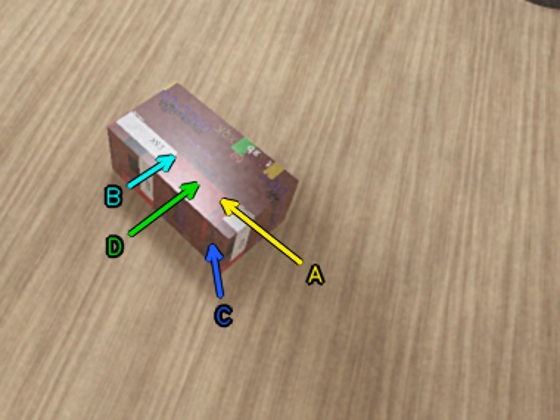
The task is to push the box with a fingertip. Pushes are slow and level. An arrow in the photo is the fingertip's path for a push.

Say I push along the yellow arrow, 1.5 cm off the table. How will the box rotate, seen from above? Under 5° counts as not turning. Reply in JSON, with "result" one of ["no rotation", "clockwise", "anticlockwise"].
{"result": "no rotation"}

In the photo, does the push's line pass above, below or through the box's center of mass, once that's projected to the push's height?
Through it

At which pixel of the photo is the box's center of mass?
[197, 174]

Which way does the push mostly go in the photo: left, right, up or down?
left

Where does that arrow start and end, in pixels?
From [300, 262] to [223, 201]
